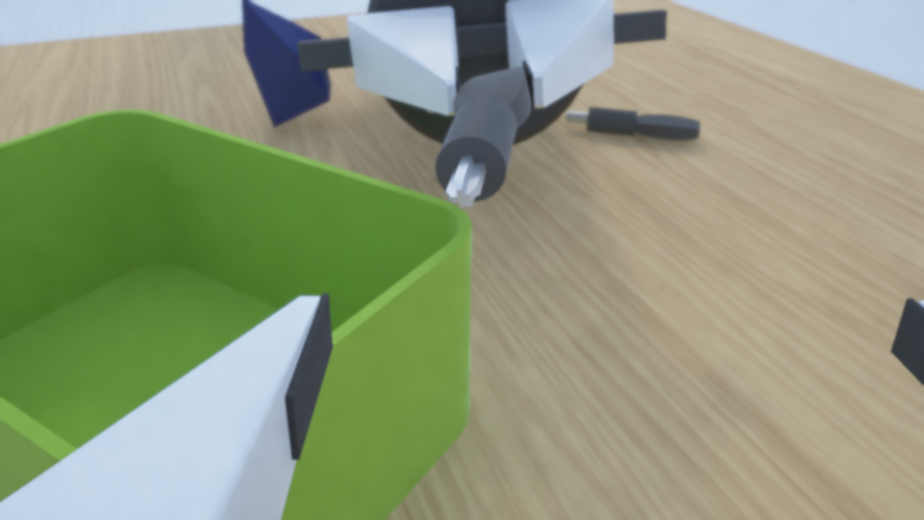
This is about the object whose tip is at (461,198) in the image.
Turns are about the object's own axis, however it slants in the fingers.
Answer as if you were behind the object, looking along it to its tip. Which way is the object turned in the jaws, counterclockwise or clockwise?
Clockwise

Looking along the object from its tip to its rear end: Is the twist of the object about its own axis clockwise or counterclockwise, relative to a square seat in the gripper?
Counterclockwise
